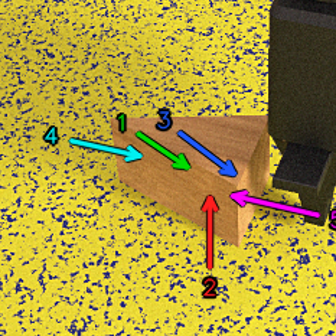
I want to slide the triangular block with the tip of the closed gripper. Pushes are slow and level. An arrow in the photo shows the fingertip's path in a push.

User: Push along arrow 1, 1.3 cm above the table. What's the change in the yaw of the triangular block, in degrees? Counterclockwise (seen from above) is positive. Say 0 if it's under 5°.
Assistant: 30
